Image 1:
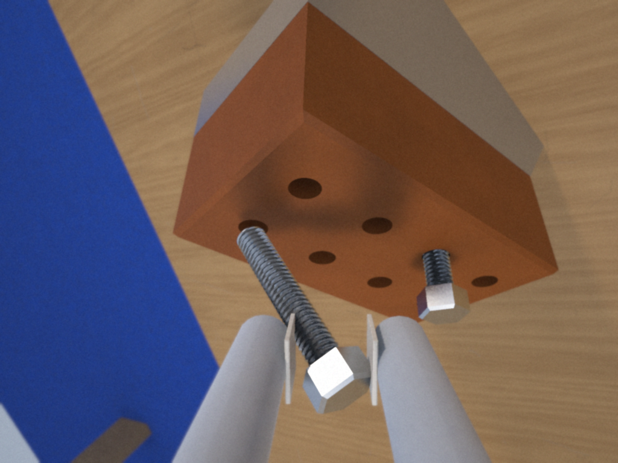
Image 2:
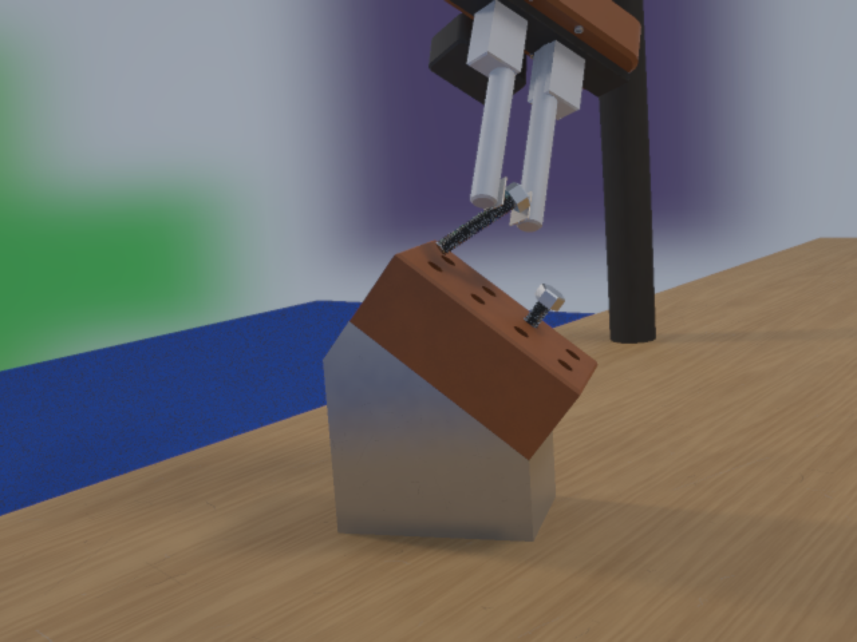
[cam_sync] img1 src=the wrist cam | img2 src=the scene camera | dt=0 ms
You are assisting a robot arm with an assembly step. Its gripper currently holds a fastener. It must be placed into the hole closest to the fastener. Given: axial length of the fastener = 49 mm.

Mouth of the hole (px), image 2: (435, 266)
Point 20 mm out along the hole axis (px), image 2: (458, 232)
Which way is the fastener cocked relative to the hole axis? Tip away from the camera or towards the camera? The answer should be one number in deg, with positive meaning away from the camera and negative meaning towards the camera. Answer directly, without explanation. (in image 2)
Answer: -24
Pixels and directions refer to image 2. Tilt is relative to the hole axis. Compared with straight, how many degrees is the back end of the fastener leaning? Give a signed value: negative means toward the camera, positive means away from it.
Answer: +24°
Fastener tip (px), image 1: (250, 236)
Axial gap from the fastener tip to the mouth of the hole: 6.9 mm
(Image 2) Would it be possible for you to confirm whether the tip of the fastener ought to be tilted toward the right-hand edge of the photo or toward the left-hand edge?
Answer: It ought to be tilted toward the right-hand edge.
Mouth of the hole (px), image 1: (253, 228)
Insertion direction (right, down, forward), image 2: [-0.55, 0.78, 0.31]
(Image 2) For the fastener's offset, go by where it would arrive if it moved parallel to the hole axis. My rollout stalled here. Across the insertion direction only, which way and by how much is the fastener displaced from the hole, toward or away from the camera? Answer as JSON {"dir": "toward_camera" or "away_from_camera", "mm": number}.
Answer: {"dir": "away_from_camera", "mm": 5.8}
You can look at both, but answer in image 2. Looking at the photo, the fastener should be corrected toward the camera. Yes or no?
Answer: Yes
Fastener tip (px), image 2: (440, 249)
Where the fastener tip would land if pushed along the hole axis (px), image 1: (252, 215)
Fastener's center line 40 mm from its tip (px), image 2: (508, 203)
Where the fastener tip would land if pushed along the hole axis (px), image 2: (432, 260)
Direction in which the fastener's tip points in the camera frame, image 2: [-0.82, 0.56, -0.11]
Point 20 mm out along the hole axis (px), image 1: (246, 292)
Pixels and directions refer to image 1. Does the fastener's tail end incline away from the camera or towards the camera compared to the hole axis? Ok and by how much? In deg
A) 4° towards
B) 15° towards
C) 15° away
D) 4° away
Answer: B
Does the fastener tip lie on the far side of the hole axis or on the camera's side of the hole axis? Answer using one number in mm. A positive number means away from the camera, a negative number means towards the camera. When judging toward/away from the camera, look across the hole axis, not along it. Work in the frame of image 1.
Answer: -6.4
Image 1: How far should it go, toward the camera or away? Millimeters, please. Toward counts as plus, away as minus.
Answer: -6.4 mm
